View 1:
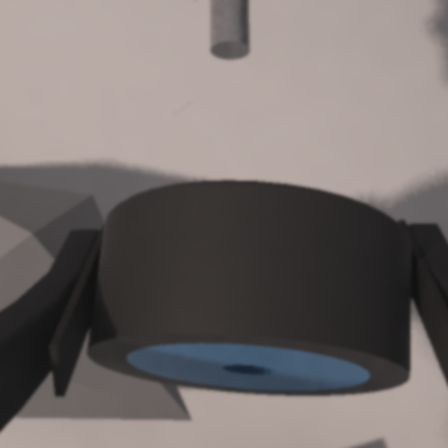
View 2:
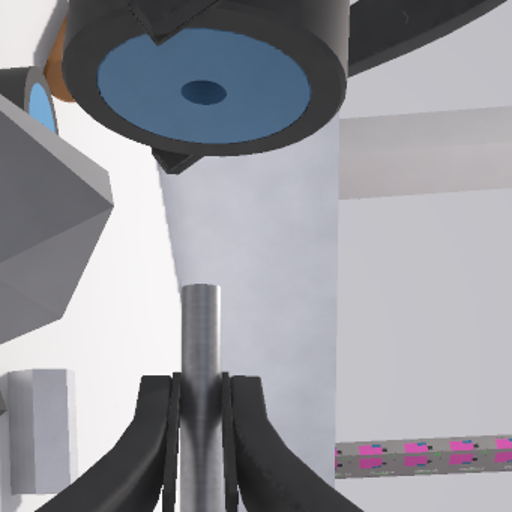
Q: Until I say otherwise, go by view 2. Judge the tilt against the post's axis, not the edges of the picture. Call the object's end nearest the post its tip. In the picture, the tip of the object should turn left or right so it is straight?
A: right
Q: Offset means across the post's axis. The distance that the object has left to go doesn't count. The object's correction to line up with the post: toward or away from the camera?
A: Away
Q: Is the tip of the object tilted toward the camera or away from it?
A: toward
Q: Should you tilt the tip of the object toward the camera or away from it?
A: away
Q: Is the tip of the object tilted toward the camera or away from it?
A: toward
